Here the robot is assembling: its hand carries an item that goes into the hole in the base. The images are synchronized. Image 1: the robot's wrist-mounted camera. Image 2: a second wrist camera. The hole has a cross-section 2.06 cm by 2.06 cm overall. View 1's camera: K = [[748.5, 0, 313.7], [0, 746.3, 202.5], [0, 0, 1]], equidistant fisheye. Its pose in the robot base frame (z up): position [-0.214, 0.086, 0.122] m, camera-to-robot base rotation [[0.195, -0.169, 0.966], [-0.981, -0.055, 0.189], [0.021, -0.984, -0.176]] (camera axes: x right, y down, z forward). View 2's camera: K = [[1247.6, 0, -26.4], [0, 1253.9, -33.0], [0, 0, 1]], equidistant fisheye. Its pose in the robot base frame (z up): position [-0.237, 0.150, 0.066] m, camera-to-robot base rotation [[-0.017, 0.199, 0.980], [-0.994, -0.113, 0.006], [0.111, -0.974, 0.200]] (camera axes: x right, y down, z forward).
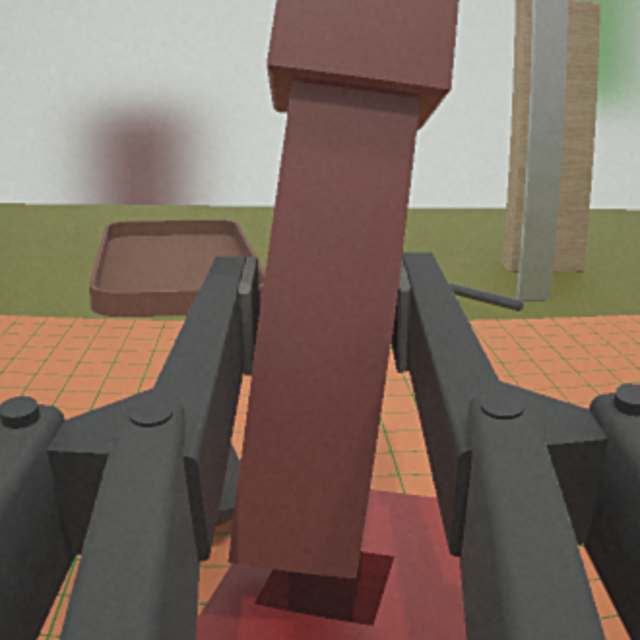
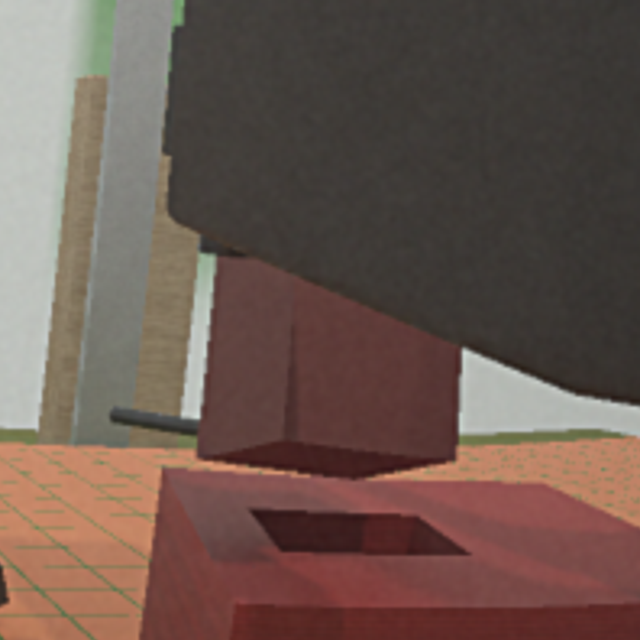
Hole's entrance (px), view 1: [327, 580]
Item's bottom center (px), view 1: [292, 549]
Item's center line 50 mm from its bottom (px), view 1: [331, 261]
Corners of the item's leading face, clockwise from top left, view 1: [238, 523], [348, 537], [356, 578], [227, 563]
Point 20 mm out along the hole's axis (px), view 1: [331, 488]
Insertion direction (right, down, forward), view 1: [-0.02, 0.98, 0.18]
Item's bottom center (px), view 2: [322, 462]
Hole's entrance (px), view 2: [354, 532]
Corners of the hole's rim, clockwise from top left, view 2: [246, 507], [416, 514], [474, 556], [280, 551]
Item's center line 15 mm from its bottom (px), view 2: [332, 324]
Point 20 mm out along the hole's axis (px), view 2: [376, 351]
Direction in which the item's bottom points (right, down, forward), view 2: [-0.16, 0.86, -0.48]
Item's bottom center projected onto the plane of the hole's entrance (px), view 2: [312, 537]
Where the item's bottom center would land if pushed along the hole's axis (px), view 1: [292, 585]

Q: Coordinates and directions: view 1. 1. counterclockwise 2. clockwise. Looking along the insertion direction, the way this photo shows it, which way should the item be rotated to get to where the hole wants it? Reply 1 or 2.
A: 2

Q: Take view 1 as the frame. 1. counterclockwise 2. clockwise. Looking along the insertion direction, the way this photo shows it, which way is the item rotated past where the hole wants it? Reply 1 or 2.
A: 1

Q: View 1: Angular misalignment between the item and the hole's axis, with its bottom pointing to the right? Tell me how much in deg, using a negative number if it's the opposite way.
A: -6

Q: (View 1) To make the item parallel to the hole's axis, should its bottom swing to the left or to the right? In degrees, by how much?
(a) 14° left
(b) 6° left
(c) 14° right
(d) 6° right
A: d

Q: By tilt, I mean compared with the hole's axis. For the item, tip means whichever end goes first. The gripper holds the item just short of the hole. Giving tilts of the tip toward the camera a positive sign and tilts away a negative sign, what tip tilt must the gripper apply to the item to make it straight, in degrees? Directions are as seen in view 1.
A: -16°

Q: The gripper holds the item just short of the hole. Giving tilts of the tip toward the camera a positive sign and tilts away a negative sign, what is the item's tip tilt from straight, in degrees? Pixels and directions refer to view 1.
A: +16°

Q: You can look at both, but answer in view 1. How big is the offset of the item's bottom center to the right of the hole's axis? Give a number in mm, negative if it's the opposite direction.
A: -6.2

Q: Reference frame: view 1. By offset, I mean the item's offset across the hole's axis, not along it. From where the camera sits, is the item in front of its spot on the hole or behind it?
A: in front

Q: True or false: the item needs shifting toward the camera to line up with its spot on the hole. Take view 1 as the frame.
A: False
